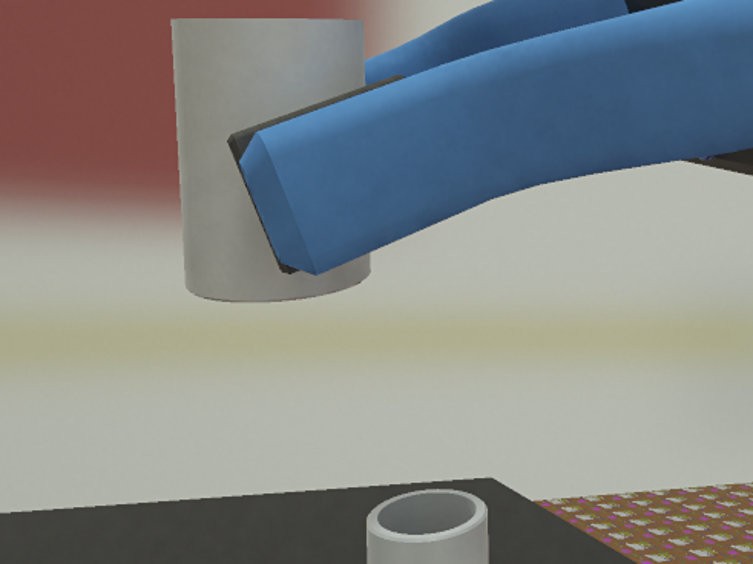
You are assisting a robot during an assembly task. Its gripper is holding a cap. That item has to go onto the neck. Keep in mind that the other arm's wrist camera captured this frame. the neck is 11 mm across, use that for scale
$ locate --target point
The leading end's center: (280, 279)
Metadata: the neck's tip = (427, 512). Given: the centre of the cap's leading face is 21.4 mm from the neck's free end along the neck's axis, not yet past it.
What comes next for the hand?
Swing the cap's rear end 5° away from the camera, pivoting on its leading end. Move the cap 13 mm right and 6 mm towards the camera. Then slide it straight on.
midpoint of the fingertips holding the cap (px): (241, 190)
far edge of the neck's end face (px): (422, 489)
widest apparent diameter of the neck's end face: 122 px
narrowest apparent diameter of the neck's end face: 50 px
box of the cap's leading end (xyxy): [185, 258, 370, 303]
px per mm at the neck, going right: 11.1
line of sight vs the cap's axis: 76°
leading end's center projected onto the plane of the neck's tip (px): (288, 503)
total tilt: 5°
